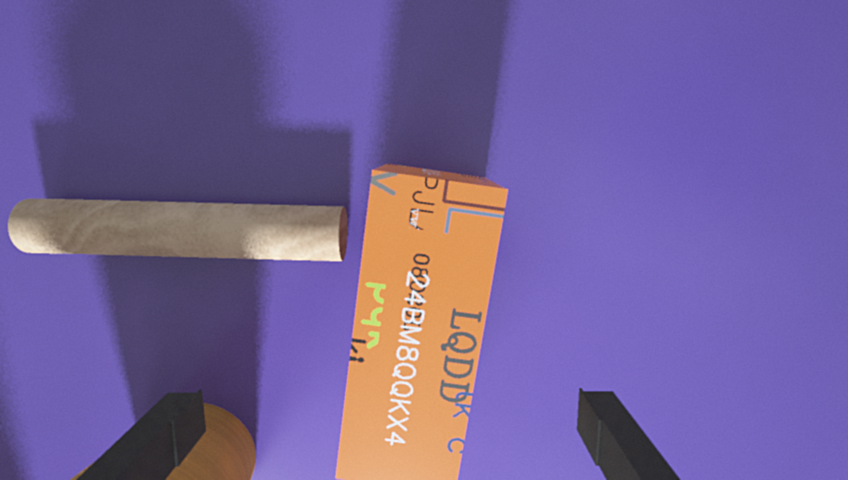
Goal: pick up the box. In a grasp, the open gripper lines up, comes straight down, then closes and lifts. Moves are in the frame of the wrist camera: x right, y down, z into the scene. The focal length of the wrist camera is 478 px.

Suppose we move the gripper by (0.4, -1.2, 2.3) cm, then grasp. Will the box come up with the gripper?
No.
